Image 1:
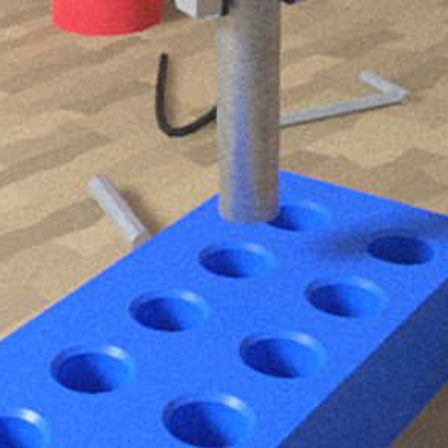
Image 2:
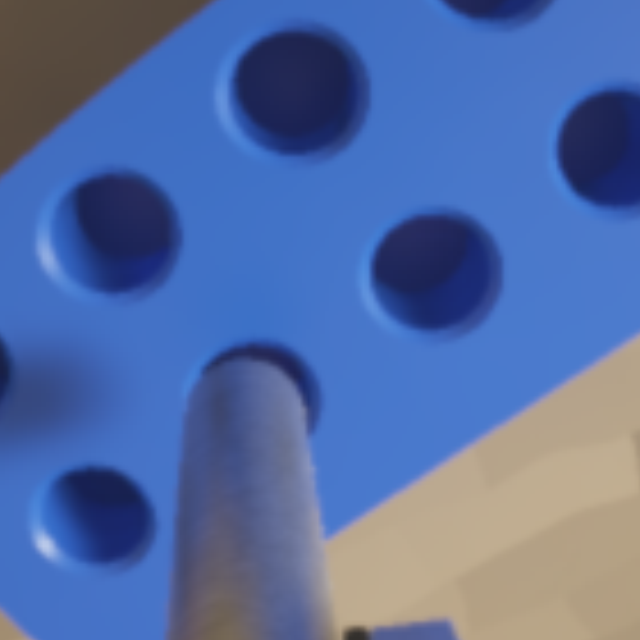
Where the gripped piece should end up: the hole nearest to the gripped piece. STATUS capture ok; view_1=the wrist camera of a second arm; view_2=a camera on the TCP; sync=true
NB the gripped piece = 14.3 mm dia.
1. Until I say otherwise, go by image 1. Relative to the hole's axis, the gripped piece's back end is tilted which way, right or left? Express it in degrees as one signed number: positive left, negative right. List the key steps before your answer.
Tip at (248, 210)
50 mm back along its center line: (247, 11)
If it were straight, that would be at (259, 11)
The difference has a component of 12.0 px left
At about 4.61 px/mm, that's 12.0 / 4.61 = 2.6 mm
Its back end leans asin(2.6 / 50) = 3° that way, so its tip points right
Answer: 3
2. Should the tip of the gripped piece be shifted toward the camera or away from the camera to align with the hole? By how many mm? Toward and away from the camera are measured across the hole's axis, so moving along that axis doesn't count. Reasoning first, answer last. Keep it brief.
Image 1: tip at (248, 210), hole at (236, 259)
Image 2: tip at (243, 414), hole at (251, 403)
Let g be the gap along the axis, d the offset away from image 1's camera, and s the offset to the right in image 1
s ≈ 2.5 mm
In image 1 it looks 11.9 mm out along the axis: 0.87 g + 0.5 d = 11.9
In image 2 it looks 1.4 mm out along the axis: 0.38 g + 0.88 d - 0.29 s = 1.4
Solving: g = 16.3 mm, d = -4.6 mm
Answer: 4.6 mm away
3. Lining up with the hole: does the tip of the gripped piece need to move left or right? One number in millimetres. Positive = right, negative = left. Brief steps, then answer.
Tip at (248, 210), hole at (236, 259)
Gap along the axis ≈ 16.4 mm
Pushed straight in, it lands at (245, 268)
Its miss has a component of 10.2 px right
Scale that way ≈ 4.08 px/mm
Offset = 10.2 / 4.08 = 2.5 mm
Answer: -2.5
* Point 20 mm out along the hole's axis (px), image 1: (239, 188)
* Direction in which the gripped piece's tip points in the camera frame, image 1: [0.12, 0.88, 0.46]
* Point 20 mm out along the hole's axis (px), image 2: (247, 466)
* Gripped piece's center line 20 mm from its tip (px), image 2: (246, 495)
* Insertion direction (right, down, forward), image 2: [-0.03, -0.53, 0.85]
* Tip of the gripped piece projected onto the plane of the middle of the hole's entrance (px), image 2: (247, 367)
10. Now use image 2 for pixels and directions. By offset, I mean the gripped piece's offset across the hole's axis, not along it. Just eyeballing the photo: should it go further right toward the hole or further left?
It should go further right.
